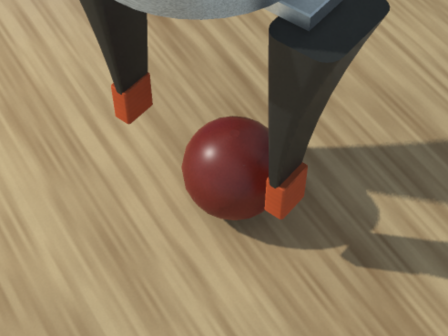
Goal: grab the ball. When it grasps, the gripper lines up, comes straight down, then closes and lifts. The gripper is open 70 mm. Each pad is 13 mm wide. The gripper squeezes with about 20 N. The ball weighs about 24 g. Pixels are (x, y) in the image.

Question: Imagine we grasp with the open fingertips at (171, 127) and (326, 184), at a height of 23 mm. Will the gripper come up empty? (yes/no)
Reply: no
